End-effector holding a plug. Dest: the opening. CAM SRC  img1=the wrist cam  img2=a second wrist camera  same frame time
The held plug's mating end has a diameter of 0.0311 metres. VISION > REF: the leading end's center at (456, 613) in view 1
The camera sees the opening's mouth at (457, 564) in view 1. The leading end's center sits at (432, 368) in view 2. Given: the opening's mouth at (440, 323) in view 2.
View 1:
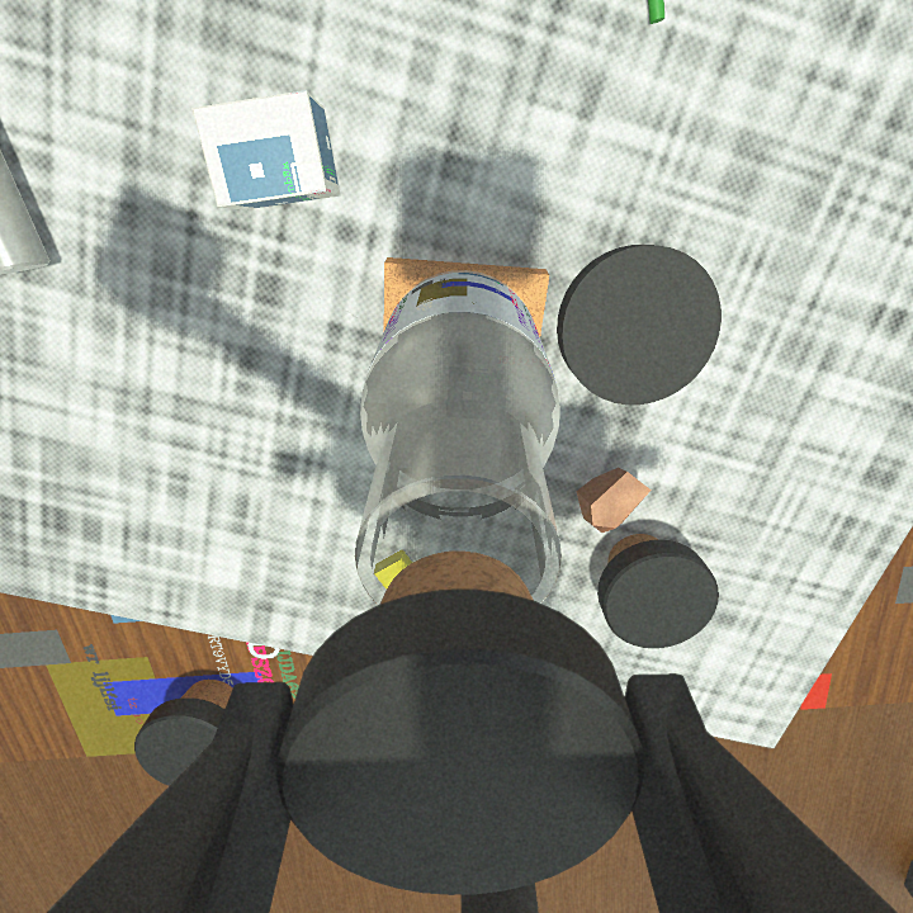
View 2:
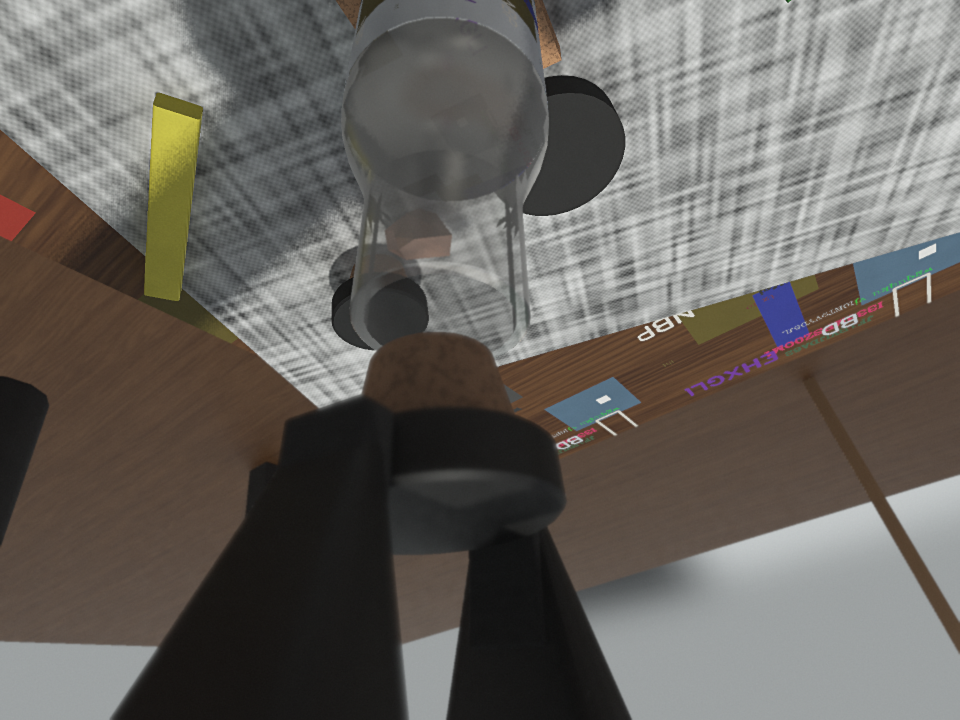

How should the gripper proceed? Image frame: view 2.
Tilt the plug's rear end 4° left, pivoting on its leading end. Shift the plug 1.4 mm right and 1.0 mm towards the camera. Then slide it straight in.
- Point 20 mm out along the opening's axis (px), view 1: (456, 651)
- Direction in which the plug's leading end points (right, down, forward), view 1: [-0.02, -0.43, 0.90]
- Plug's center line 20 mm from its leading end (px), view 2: (437, 461)
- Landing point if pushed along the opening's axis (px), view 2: (433, 325)
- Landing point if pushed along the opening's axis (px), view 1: (457, 571)
